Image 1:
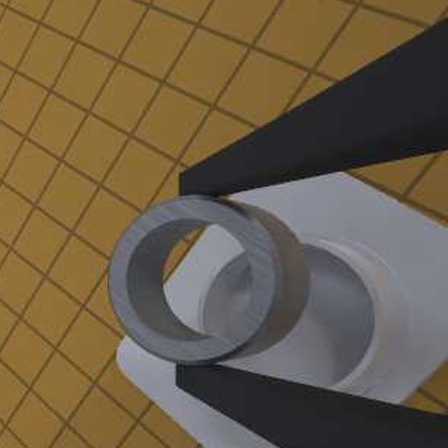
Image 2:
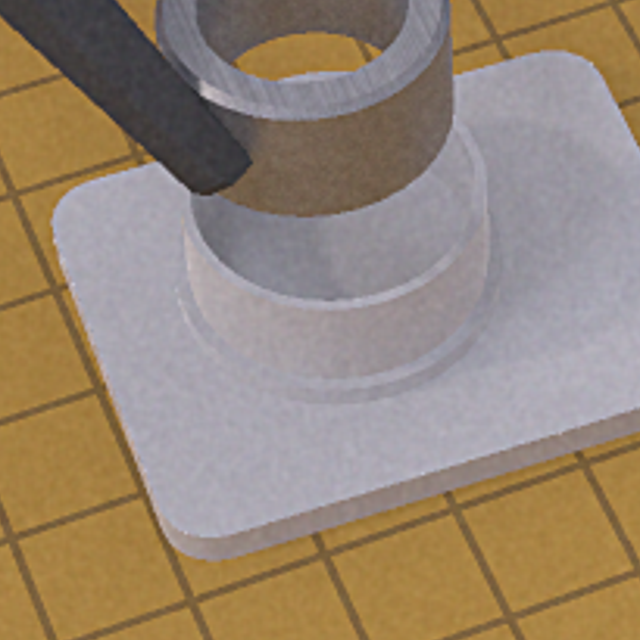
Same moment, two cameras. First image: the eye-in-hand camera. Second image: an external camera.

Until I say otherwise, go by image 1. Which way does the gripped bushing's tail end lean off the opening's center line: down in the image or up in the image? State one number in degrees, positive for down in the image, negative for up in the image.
1.3

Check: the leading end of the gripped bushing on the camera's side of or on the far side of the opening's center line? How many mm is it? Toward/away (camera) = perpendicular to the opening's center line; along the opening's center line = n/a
Far side, 4.4 mm

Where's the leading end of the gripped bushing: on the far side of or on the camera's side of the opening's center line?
Far side

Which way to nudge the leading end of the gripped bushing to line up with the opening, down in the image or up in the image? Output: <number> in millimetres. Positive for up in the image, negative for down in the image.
-9.3
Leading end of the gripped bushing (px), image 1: (219, 280)
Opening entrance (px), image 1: (281, 317)
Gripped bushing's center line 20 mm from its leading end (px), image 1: (185, 280)
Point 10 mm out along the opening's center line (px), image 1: (268, 318)
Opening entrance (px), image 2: (333, 187)
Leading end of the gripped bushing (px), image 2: (310, 108)
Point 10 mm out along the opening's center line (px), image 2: (329, 143)
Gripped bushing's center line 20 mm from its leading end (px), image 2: (302, 5)
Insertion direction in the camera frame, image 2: [0.01, 0.58, 0.82]
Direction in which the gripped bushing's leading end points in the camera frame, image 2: [0.02, 0.60, 0.80]
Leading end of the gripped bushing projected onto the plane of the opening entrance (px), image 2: (321, 243)
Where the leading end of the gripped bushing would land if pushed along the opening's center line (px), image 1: (264, 283)
